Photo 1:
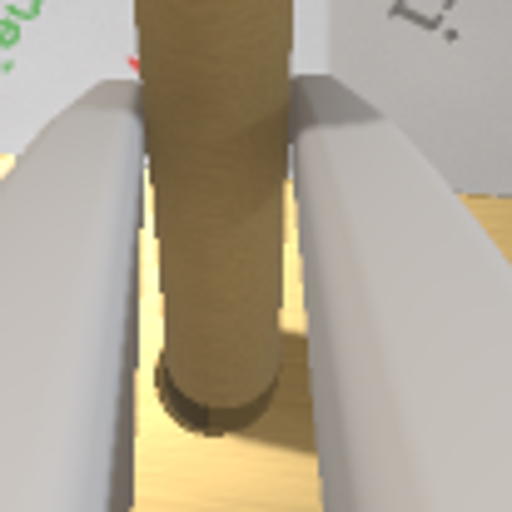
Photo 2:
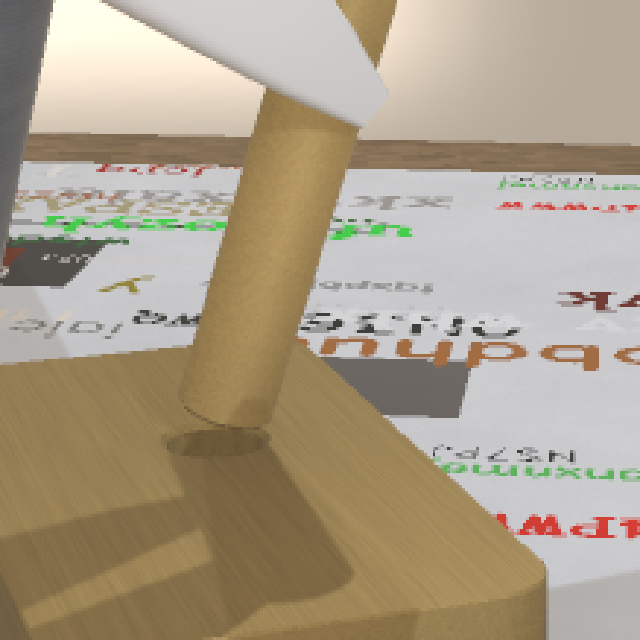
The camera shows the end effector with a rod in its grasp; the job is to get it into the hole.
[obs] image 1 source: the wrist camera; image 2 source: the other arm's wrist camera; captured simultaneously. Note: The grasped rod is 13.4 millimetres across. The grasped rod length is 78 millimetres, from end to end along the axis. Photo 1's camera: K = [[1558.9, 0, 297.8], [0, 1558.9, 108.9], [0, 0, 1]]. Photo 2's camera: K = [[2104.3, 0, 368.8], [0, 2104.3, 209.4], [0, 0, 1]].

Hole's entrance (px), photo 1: (216, 373)
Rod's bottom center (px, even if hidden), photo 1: (223, 358)
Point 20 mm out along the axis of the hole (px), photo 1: (179, 333)
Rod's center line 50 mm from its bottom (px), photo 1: (216, 115)
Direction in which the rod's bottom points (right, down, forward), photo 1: [-0.03, 0.58, 0.81]
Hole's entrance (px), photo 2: (214, 438)
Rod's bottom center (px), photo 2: (223, 410)
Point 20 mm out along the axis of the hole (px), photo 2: (212, 299)
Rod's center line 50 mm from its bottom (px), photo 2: (323, 69)
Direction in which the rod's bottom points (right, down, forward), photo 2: [-0.28, 0.92, 0.27]
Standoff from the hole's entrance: 0.0045 m
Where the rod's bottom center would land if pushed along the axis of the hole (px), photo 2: (224, 441)
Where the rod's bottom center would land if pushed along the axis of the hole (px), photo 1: (230, 367)
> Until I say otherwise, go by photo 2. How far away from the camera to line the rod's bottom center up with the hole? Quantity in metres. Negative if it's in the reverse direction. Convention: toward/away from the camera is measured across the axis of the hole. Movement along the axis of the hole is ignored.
0.0014
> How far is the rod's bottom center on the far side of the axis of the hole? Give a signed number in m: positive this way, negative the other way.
-0.0014
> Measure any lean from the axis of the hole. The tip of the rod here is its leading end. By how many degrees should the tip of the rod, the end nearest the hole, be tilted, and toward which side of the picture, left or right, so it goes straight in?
16° to the right
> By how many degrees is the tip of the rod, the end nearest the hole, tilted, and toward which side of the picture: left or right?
16° to the left
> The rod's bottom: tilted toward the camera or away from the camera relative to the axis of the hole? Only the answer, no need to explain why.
Away
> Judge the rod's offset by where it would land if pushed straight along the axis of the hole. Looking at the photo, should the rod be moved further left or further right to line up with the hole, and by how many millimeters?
Further left, 1.3 mm
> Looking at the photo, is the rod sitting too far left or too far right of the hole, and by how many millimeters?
Too far right, 1.3 mm
